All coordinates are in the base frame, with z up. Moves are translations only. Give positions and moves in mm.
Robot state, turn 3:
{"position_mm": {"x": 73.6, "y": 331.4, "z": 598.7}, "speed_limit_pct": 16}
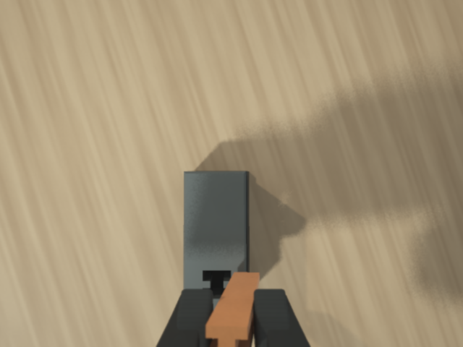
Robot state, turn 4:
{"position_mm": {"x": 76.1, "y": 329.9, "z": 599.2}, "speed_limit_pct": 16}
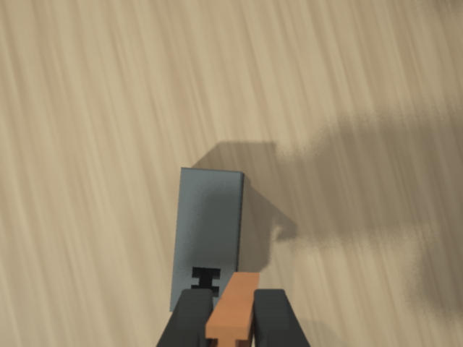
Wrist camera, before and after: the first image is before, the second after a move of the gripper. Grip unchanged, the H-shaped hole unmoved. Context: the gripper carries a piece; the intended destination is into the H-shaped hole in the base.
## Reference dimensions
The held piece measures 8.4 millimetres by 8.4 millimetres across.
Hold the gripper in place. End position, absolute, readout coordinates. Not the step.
{"x": 76.1, "y": 329.9, "z": 599.2}
